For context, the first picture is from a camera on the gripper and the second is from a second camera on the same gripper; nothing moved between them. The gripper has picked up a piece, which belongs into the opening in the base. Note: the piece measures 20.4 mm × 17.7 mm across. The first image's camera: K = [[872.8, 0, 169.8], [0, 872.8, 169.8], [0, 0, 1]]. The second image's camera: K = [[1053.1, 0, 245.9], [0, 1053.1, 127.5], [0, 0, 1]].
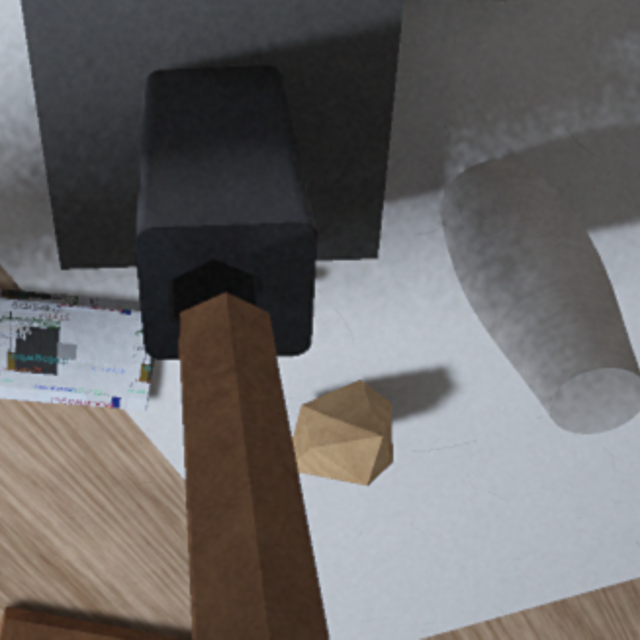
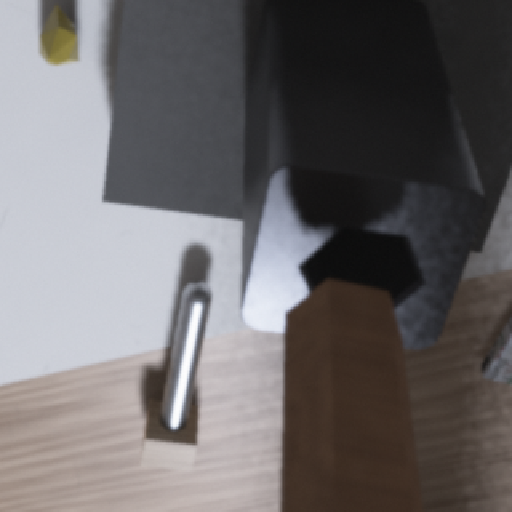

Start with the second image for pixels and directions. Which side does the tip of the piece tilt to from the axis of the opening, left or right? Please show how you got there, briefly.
Tip at [343, 325]
30 mm back along its center line: [350, 465]
If it were straight, that would be at [357, 470]
The difference has a component of 6.4 px left
At about 6.99 px/mm, that's 6.4 / 6.99 = 0.9 mm
Its rear end leans asin(0.9 / 30) = 2° that way, so its tip points right
Answer: Right
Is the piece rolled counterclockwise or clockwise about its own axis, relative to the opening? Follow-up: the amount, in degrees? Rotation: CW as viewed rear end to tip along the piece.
Clockwise, 4 degrees
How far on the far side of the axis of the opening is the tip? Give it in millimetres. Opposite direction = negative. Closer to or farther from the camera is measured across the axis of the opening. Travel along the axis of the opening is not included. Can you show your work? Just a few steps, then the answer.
The second image: tip at [343, 325], opening at [361, 275]
The first image: tip at [223, 332], opening at [215, 300]
Let g be the gap along the axis, d the offset away from the second image's camera, and s the offset to the right in the second image
s ≈ -4.1 mm
In the second image it looks 8.0 mm out along the axis: 0.65 g + 0.76 d + 0.01 s = 8.0
In the first image it looks 1.3 mm across the axis (right is positive): -0.96 d + 0.28 s = 1.3
Solving: g = 15.4 mm, d = -2.6 mm
Answer: -2.6
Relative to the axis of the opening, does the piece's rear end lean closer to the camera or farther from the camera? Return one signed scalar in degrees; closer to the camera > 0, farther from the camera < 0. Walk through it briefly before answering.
Tip at [343, 325]
30 mm back along its center line: [350, 465]
If it were straight, that would be at [357, 470]
The difference has a component of 6.1 px closer to the camera
At about 4.66 px/mm, that's 6.1 / 4.66 = 1.3 mm
Its rear end leans asin(1.3 / 30) = 2° that way, so its tip points farther from the camera
Answer: 2
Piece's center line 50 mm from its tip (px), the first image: [248, 549]
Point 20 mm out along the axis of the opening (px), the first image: [218, 366]
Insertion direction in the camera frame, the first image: [0.01, -0.54, 0.84]
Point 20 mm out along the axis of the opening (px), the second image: [371, 354]
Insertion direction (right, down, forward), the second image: [0.01, -0.54, 0.84]
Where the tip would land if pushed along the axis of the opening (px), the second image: [338, 266]
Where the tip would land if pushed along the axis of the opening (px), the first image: [220, 284]
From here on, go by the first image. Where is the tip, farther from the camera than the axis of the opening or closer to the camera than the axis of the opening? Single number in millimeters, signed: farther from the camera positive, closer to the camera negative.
-4.6
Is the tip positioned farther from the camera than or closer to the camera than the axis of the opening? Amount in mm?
Closer, 4.6 mm
